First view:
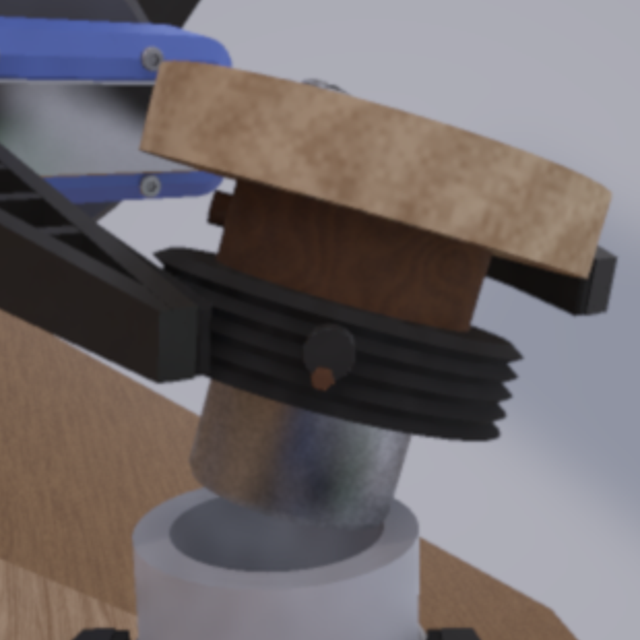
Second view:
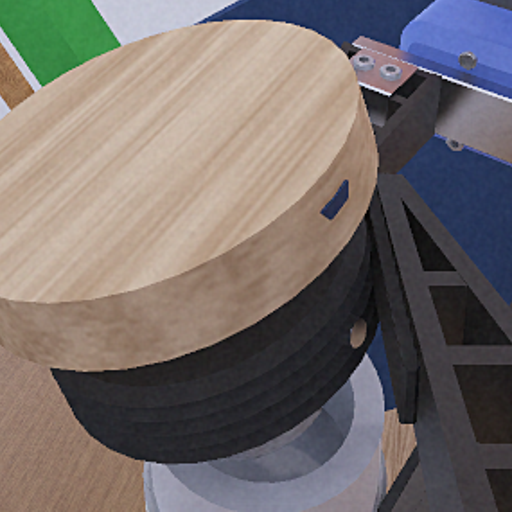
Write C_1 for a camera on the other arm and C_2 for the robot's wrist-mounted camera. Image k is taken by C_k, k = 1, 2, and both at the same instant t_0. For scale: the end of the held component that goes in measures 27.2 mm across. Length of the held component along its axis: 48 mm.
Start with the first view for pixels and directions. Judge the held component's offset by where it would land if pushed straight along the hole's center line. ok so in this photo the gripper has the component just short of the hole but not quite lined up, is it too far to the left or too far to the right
too far to the right
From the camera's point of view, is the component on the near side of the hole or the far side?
The far side.
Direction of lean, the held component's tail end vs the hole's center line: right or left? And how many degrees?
Right, 16.4 degrees
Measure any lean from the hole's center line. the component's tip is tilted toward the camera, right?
yes
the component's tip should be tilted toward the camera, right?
no
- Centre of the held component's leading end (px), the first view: (287, 492)
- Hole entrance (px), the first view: (277, 526)
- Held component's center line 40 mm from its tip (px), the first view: (370, 196)
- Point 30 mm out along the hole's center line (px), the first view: (272, 300)
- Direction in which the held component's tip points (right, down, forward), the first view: [-0.27, 0.95, 0.12]
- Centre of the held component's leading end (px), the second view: (251, 383)
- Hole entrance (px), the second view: (264, 396)
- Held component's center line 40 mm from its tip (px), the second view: (165, 180)
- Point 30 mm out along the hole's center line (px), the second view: (265, 256)
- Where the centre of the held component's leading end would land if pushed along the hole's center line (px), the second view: (251, 400)
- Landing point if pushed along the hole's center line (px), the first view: (288, 520)
